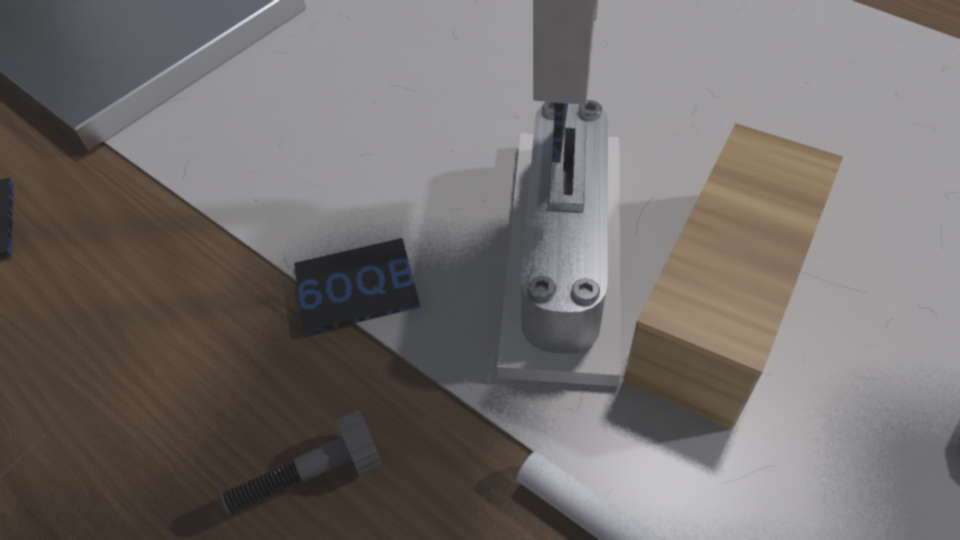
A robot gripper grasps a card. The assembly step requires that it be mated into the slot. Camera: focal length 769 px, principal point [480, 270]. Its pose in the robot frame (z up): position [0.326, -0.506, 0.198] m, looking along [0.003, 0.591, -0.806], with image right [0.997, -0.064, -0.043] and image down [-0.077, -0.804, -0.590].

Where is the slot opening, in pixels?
[568, 160]
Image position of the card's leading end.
[560, 129]
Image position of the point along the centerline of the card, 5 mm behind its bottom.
[561, 115]
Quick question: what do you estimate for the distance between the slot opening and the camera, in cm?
20.8 cm
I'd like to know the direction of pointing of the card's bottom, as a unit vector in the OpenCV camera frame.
[0.05, 0.57, 0.82]
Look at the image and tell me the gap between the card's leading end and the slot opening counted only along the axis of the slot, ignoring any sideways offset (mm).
6.8 mm
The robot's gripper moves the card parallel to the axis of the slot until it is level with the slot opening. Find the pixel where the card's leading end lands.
[559, 148]
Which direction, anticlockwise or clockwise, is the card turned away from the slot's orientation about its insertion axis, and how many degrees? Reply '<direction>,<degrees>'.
clockwise,3
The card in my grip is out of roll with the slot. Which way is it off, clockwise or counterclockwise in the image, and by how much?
Clockwise, by 3°.
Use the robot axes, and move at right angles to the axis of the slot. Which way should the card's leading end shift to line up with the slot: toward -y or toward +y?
-y
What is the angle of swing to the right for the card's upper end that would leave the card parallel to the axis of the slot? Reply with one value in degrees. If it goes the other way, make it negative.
0
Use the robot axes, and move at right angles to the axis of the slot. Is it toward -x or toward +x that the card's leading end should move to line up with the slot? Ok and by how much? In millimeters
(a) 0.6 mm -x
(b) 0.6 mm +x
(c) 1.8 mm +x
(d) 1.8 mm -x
c
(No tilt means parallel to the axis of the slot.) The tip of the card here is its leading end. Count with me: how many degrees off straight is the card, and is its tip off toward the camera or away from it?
2 degrees, away from the camera.
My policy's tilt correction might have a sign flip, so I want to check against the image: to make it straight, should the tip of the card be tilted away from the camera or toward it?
The tip should be tilted toward the camera.
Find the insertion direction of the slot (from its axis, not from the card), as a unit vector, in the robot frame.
[0.00, 0.00, -1.00]
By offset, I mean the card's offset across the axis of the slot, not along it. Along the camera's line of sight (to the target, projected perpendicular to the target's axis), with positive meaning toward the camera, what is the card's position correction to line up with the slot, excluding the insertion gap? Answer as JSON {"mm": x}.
{"mm": 4.4}
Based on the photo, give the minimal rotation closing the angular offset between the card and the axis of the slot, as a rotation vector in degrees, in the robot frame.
[-2, 0, 0]
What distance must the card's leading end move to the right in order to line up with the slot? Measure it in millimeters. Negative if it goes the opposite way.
2.6
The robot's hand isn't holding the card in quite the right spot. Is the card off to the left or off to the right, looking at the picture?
It's off to the left.
